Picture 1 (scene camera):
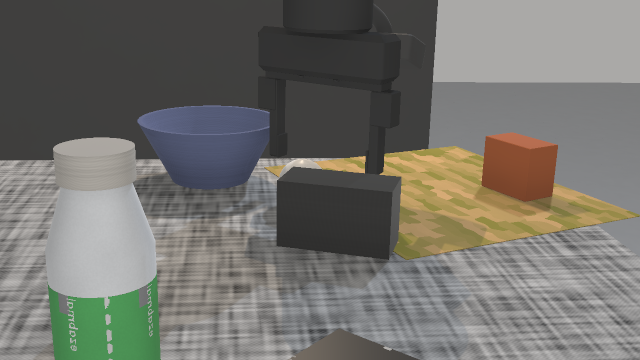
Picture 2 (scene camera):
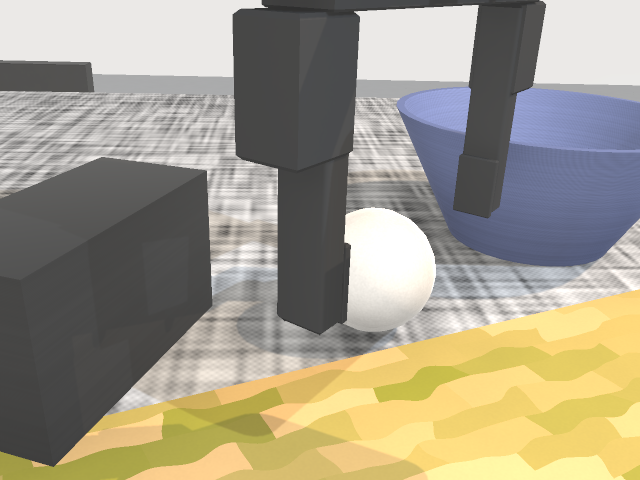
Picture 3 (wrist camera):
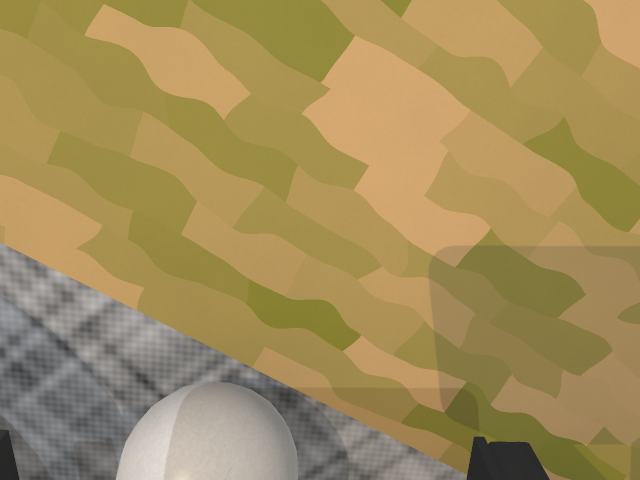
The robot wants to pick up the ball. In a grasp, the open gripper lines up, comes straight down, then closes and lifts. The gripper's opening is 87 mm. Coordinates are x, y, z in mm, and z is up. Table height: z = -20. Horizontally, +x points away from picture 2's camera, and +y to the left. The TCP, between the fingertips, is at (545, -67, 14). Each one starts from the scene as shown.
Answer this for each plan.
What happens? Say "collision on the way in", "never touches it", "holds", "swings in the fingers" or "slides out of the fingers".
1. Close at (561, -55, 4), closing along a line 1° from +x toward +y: holds
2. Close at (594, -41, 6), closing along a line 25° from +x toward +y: collision on the way in
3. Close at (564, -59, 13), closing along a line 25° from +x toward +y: slides out of the fingers
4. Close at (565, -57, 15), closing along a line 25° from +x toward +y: slides out of the fingers
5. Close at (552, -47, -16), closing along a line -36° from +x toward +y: holds
